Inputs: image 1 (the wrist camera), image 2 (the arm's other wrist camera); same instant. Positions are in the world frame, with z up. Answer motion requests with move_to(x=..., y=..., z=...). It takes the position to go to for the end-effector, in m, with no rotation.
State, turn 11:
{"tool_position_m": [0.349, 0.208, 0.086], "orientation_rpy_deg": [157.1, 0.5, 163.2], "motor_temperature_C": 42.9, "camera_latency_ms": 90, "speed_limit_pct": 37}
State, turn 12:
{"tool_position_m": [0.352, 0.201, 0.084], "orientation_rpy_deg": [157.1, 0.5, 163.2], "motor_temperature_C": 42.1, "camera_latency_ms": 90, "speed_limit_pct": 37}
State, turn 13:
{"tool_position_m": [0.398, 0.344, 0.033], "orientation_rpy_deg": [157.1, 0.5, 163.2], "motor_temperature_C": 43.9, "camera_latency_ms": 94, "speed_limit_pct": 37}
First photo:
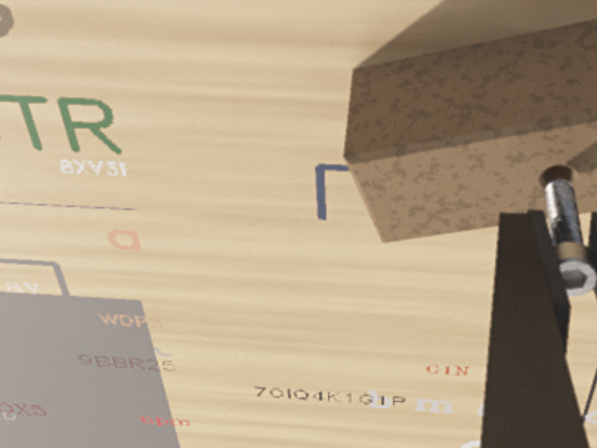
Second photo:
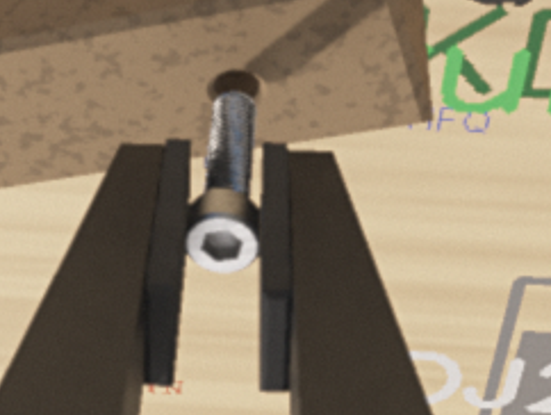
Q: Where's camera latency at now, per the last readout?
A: 94 ms

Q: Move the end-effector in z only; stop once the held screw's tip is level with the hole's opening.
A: move_to(x=0.398, y=0.344, z=0.031)

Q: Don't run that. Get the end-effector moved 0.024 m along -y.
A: move_to(x=0.398, y=0.320, z=0.033)
